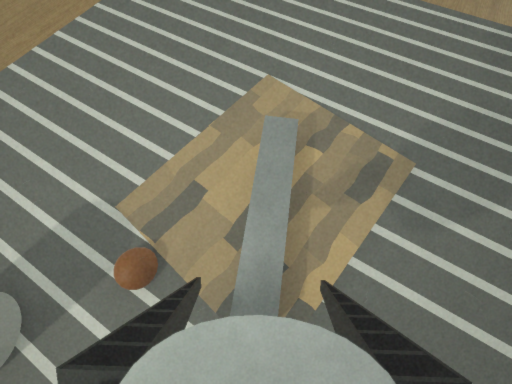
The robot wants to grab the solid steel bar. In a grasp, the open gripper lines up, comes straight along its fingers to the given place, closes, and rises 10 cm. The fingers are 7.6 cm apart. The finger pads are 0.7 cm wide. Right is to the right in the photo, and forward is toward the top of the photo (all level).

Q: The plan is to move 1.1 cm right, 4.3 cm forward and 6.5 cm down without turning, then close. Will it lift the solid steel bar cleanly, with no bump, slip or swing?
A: No

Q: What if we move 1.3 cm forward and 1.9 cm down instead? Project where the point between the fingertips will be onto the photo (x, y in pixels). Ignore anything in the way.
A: (260, 264)

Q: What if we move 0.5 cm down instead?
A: (260, 283)

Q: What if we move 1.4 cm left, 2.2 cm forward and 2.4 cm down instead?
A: (242, 252)

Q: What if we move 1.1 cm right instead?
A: (277, 284)
